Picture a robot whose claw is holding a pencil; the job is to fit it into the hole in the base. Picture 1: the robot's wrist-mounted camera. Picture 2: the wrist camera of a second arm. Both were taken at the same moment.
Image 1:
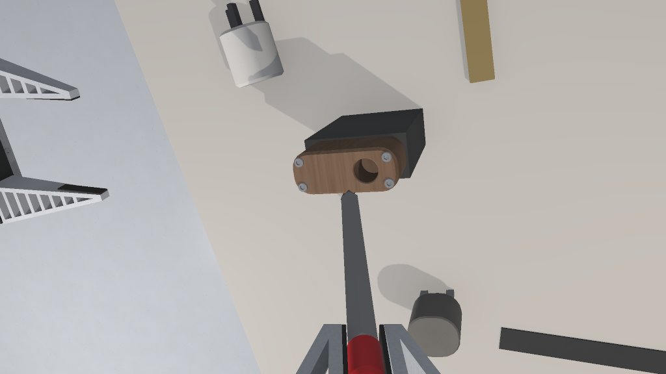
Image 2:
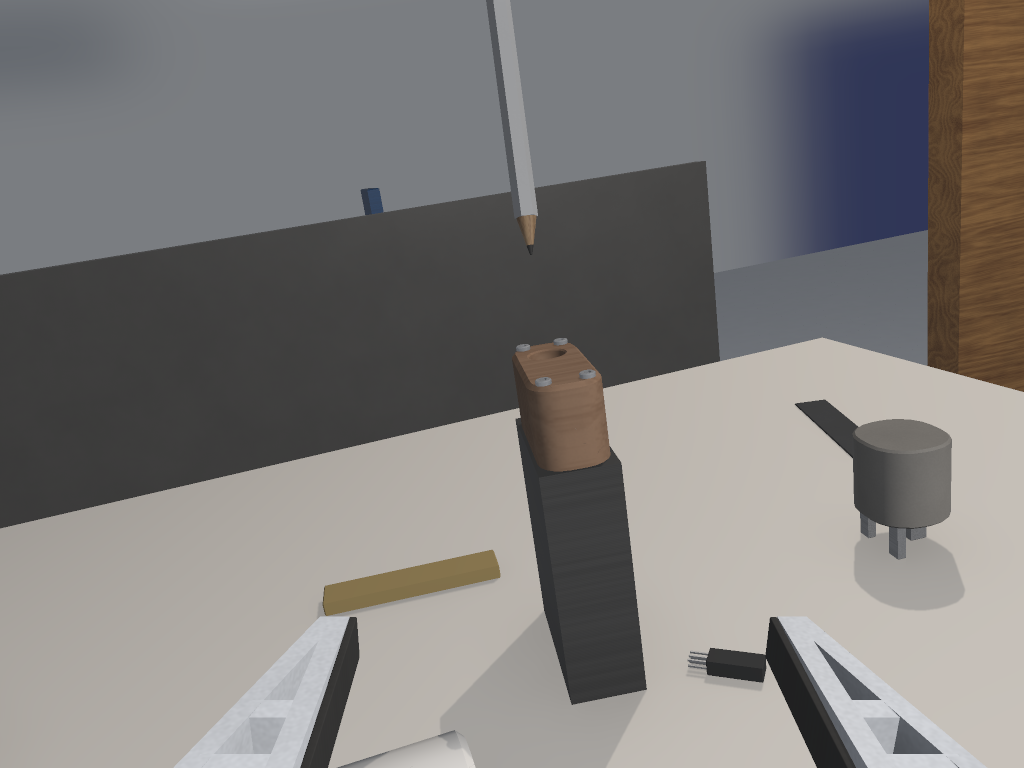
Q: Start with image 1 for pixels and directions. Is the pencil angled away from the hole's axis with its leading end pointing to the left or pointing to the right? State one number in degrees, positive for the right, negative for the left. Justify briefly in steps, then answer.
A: Leading end at (348, 190)
50 mm back along its center line: (352, 232)
If it were straight, that would be at (317, 230)
The difference has a component of 34.3 px to the right
At about 2.45 px/mm, that's 34.3 / 2.45 = 14.0 mm
Its tail end leans asin(14.0 / 50) = 16° that way, so its leading end points to the left
=> -16
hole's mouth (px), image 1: (365, 170)
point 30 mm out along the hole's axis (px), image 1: (352, 187)
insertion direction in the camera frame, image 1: [0.28, -0.31, 0.91]
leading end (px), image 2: (531, 254)
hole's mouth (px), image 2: (546, 353)
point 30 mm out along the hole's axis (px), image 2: (536, 276)
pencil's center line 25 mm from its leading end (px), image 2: (522, 187)
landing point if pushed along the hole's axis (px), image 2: (544, 354)
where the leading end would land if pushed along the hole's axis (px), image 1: (365, 169)
